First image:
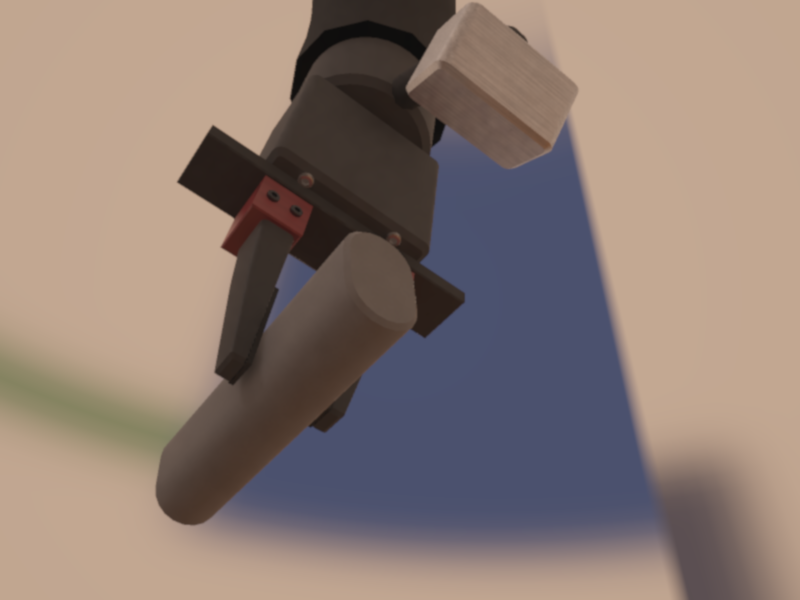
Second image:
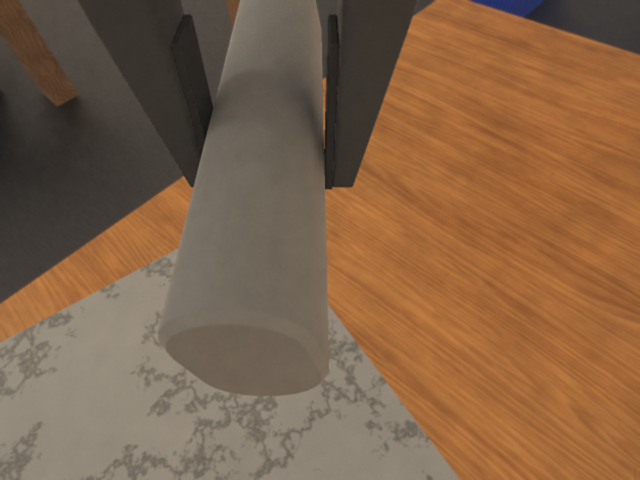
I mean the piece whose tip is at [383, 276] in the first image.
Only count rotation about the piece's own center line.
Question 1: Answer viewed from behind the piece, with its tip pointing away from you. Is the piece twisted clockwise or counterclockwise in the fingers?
clockwise
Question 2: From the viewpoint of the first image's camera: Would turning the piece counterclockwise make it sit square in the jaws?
no
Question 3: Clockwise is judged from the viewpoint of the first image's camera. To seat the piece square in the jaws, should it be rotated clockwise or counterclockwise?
clockwise
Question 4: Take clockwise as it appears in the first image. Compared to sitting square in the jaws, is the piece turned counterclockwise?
yes
